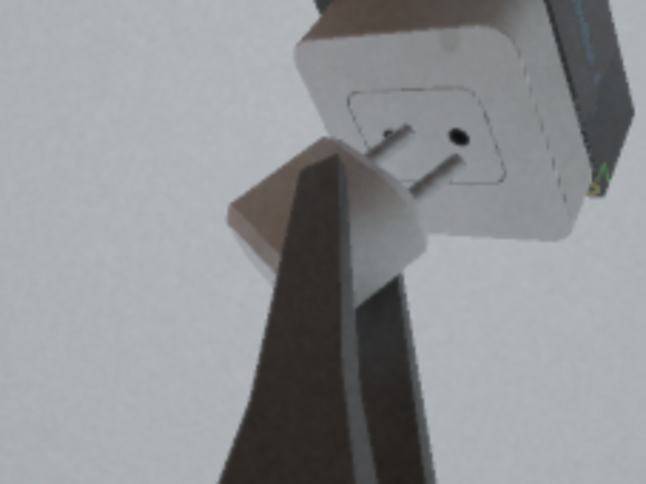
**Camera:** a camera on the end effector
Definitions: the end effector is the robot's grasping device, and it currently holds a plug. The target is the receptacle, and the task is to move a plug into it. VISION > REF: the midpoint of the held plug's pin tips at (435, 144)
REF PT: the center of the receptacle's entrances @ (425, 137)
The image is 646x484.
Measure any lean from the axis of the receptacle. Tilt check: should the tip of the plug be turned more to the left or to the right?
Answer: left
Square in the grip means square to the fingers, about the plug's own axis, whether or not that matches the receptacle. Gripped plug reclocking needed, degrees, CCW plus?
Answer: +8°
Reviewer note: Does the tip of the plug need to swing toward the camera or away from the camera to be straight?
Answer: The tip needs to swing 23° away from the camera.
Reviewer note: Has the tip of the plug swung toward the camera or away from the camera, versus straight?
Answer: The tip has swung 23° toward the camera.
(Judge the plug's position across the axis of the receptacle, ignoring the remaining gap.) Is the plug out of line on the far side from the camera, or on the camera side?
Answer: On the camera side, 18 mm.
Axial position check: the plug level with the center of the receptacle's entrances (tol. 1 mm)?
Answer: no
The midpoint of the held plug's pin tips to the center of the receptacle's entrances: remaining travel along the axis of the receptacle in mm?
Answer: 17 mm
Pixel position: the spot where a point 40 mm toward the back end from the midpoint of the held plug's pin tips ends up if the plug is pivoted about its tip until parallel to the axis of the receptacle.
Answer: (358, 274)
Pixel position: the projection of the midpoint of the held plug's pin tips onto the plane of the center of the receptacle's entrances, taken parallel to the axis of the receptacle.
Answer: (461, 99)
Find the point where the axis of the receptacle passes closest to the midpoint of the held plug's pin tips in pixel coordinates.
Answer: (398, 181)
